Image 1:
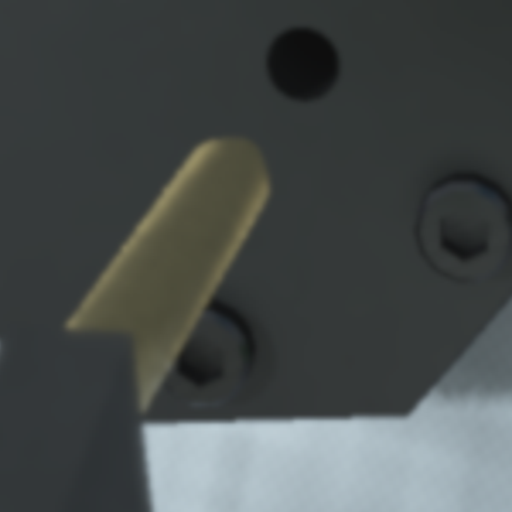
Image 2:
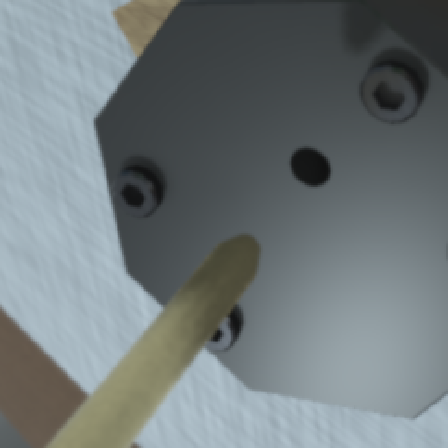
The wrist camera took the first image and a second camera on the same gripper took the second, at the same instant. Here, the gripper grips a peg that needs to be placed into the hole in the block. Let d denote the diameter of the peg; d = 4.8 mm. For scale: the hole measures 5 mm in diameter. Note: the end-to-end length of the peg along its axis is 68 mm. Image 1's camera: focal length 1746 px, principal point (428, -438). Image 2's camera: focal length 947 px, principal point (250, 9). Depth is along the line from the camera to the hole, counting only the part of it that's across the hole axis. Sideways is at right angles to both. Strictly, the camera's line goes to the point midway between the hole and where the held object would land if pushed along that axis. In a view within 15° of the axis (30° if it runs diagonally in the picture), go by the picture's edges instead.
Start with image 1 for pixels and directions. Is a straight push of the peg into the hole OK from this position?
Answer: Yes. It's lined up and straight, so guide it straight in.
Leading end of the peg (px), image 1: (239, 162)
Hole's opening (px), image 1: (303, 64)
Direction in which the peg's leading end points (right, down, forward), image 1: [0.14, -0.04, 0.99]
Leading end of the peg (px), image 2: (247, 246)
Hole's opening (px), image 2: (310, 167)
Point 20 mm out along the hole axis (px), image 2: (235, 262)
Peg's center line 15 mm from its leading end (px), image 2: (174, 339)
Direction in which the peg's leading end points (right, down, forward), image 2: [0.41, -0.31, 0.85]
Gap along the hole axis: 17.2 mm
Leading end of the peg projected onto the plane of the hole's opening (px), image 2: (310, 167)
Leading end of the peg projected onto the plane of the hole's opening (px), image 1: (303, 64)
